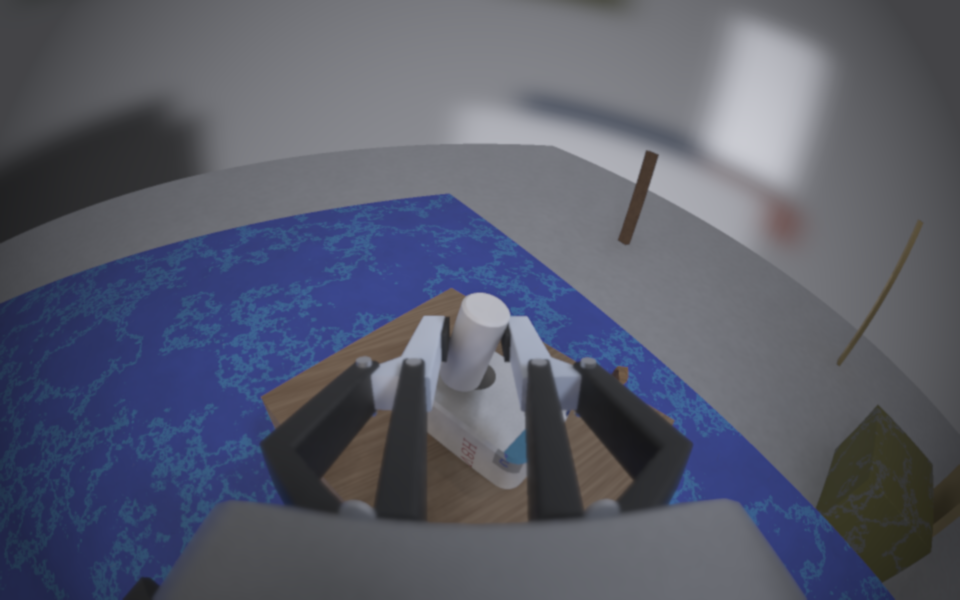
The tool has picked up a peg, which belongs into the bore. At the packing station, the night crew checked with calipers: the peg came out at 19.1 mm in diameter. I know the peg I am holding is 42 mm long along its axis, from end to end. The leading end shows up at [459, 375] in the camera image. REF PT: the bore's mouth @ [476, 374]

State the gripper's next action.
Tilt the peg's top 9° to the left, pivoting on its leading end. Shift the peg 7.3 mm to the right and 8.2 mm further from the camera. Then push it straight in.
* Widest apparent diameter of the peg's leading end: 37 px
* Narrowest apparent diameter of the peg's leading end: 27 px
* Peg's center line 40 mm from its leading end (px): [485, 310]
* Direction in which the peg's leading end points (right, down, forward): [-0.28, 0.75, 0.60]
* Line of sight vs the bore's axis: 43°
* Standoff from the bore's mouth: 6.0 mm
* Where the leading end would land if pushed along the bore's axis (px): [458, 384]
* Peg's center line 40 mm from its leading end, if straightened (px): [470, 305]
